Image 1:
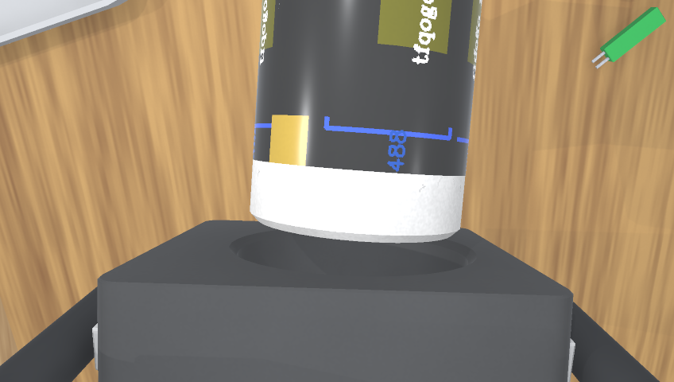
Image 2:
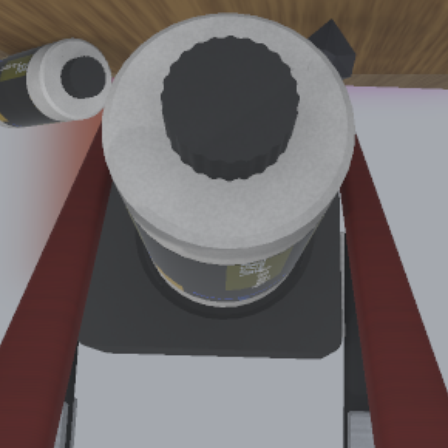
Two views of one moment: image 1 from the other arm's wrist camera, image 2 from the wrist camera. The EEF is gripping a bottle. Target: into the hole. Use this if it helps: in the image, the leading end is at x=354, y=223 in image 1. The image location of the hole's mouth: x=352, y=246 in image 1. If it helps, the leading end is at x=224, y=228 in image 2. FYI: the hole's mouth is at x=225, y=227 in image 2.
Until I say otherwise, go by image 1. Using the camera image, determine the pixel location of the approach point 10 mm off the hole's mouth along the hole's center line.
x=353, y=209

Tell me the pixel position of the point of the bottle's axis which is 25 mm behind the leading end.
x=361, y=130

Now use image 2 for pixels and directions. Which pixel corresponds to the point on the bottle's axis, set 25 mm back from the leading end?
x=225, y=210

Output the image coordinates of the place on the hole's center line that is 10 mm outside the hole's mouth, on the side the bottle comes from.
x=224, y=220

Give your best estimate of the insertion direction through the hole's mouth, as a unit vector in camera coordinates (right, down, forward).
[0.00, 0.36, 0.93]

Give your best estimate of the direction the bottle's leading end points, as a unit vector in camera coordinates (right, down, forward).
[-0.04, 0.35, 0.94]

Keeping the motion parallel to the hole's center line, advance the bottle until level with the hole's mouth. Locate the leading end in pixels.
x=225, y=232

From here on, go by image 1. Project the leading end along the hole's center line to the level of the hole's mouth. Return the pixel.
x=353, y=247

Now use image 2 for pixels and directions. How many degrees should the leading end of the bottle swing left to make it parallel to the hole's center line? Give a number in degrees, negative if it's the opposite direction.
-2.5

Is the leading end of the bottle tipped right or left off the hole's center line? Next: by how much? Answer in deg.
2.5° left

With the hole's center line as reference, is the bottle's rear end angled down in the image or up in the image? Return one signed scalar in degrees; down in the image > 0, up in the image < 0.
0.3

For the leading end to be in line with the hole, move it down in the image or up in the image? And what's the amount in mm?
2.0 mm up

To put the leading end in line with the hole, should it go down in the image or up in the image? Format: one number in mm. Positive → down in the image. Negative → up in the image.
-2.0

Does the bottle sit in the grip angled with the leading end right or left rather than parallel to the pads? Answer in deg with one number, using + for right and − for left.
0.0
